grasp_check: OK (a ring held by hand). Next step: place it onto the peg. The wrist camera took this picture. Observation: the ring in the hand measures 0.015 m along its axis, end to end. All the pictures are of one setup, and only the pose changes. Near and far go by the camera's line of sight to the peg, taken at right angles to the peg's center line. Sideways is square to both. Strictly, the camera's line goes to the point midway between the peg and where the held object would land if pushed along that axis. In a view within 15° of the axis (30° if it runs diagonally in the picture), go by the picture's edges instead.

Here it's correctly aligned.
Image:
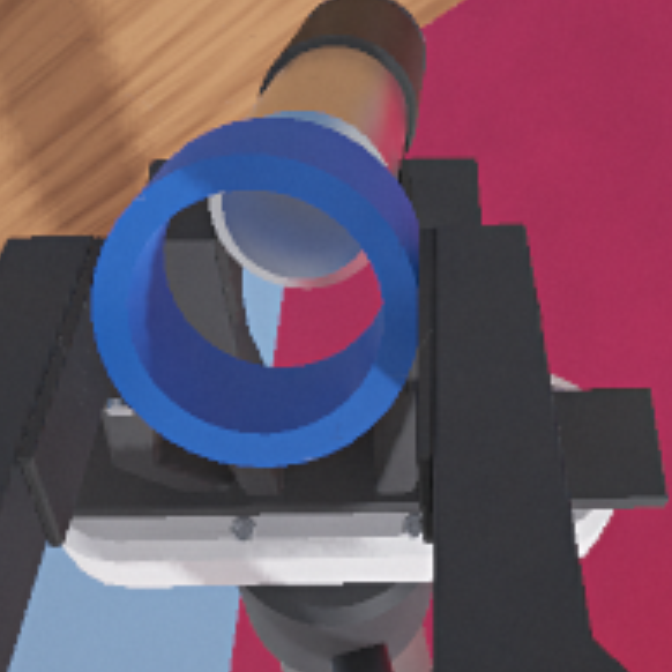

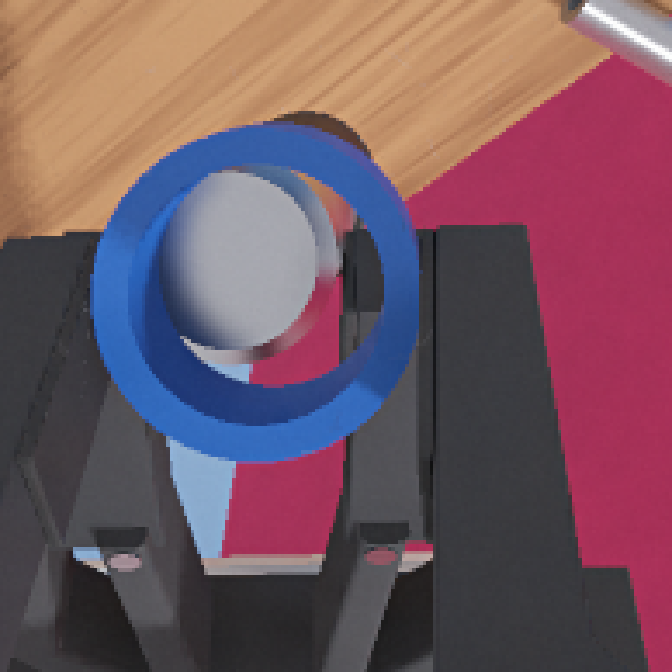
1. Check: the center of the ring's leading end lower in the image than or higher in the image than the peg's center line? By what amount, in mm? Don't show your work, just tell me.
lower, 0.9 mm
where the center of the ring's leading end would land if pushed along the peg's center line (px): (273, 269)

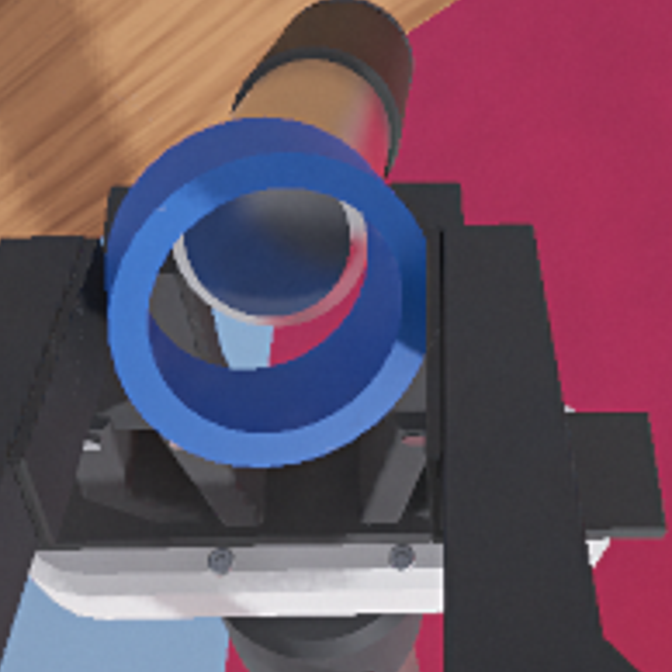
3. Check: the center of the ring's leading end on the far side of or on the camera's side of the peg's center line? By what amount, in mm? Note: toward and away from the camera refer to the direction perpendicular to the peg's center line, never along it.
0.0 mm
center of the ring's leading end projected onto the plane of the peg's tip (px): (266, 238)

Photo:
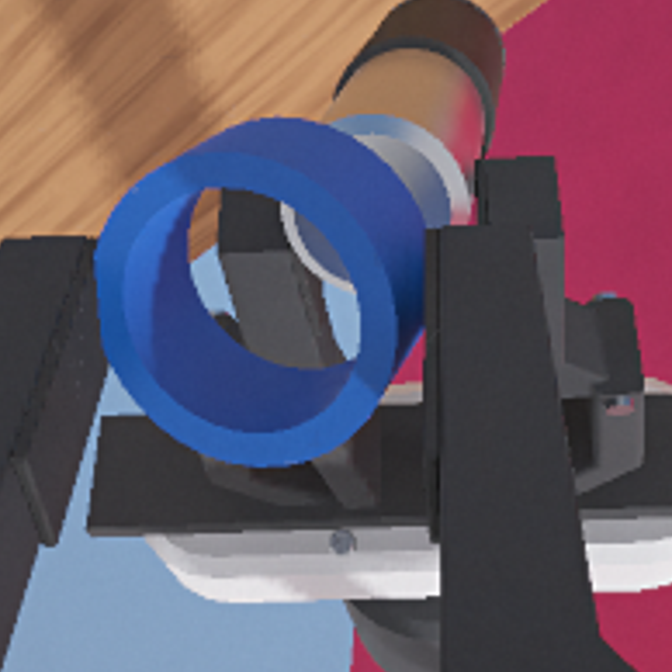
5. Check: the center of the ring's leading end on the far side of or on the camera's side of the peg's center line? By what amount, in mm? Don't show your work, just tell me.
far side, 3.1 mm
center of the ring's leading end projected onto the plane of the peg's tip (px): (319, 212)

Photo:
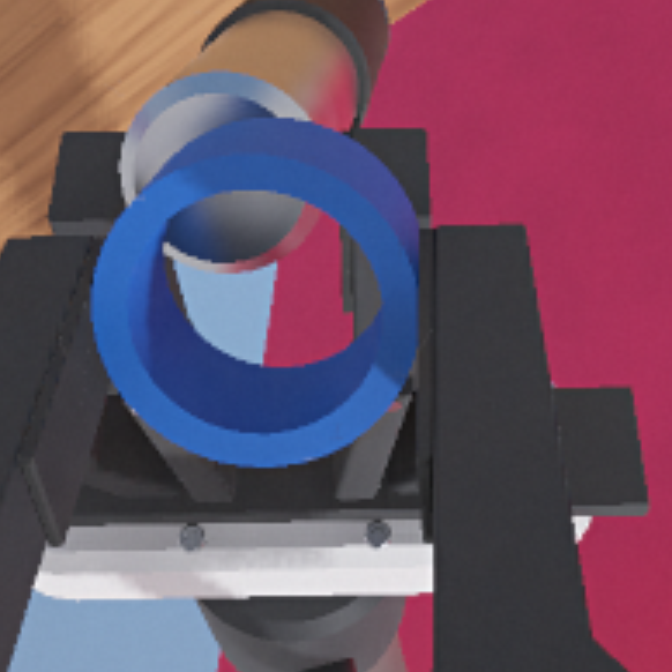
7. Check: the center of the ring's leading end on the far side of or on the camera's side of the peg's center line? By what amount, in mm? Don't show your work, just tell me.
far side, 4.3 mm
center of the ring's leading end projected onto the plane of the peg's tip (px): (279, 252)

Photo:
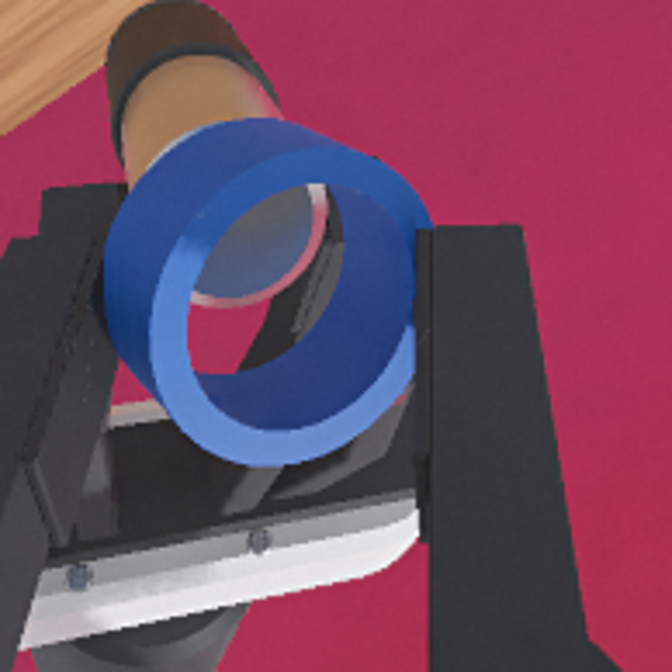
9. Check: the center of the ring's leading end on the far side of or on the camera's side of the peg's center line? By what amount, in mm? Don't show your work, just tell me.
far side, 0.4 mm
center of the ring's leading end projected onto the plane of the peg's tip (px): (229, 224)

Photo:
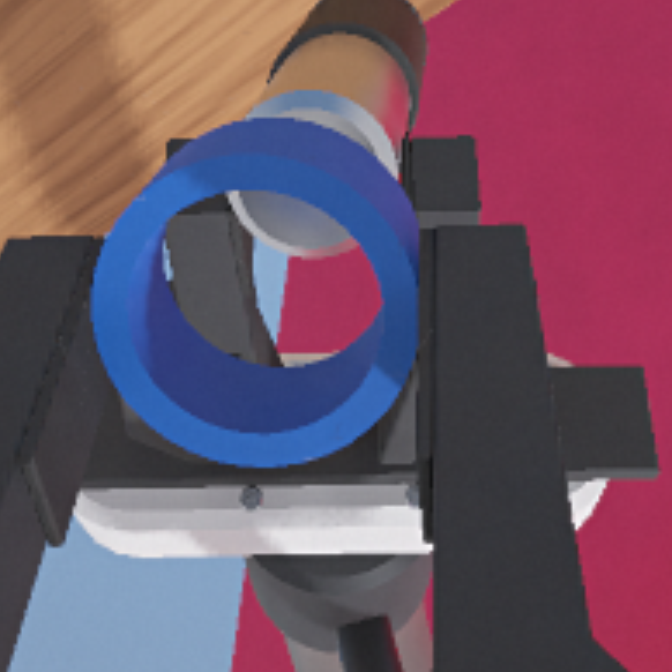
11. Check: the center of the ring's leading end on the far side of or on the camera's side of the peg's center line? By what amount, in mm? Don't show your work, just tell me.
far side, 0.3 mm
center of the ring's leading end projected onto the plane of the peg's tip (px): (309, 181)

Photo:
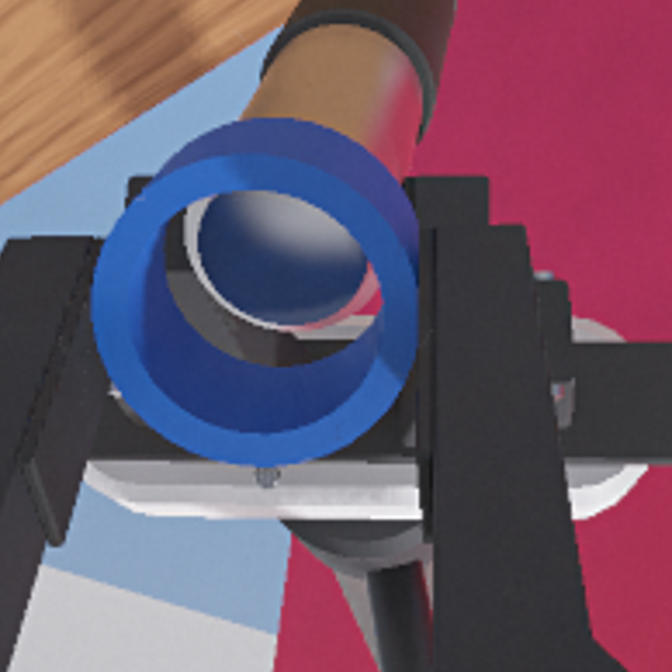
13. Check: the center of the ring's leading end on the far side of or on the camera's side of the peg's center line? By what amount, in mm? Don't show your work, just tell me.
camera's side, 0.3 mm
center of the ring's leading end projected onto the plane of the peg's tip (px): (282, 247)
